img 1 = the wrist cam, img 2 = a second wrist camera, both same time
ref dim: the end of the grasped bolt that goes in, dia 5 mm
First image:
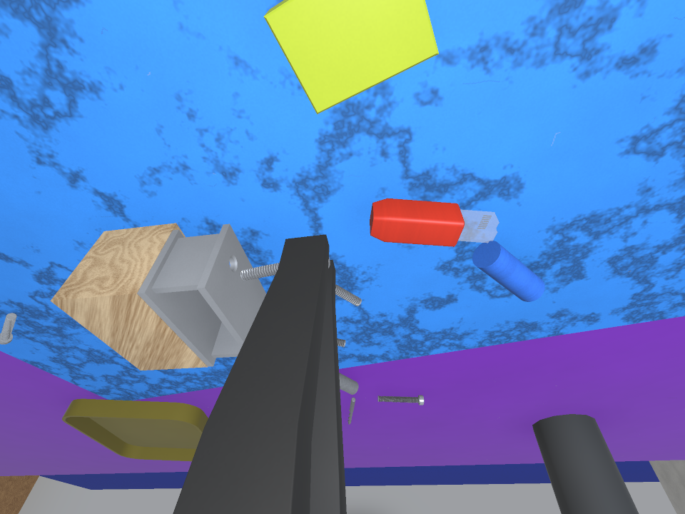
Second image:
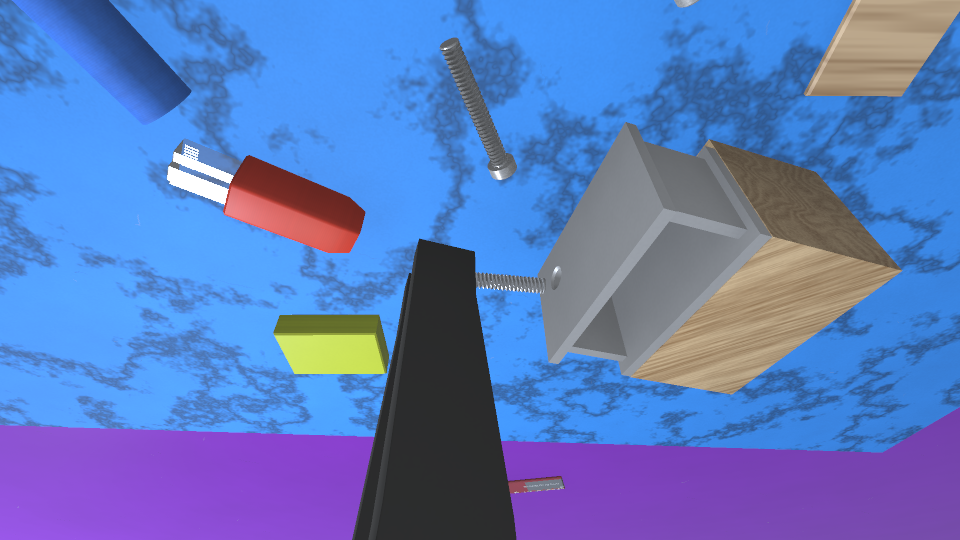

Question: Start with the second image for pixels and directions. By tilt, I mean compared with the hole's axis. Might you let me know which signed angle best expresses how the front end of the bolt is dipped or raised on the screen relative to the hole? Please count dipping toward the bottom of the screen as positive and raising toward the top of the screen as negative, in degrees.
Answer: -7°
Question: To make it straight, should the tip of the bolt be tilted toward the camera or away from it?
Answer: The tip should be tilted 6° away from the camera.
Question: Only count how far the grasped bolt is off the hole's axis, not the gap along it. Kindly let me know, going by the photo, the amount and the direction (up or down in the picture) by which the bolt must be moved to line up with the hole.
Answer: Up, 3.2 mm
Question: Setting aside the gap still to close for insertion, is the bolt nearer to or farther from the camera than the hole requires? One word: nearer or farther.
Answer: nearer
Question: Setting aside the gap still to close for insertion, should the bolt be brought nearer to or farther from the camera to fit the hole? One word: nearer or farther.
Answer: farther
